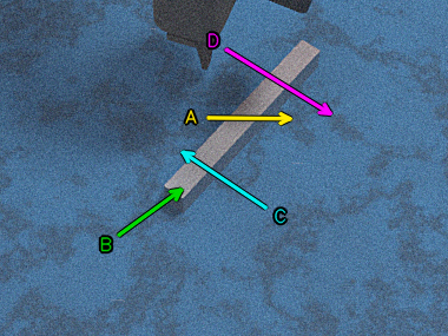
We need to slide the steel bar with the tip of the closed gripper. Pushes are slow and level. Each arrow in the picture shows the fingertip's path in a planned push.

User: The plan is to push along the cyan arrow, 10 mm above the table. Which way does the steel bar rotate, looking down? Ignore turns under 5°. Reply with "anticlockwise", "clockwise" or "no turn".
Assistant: clockwise
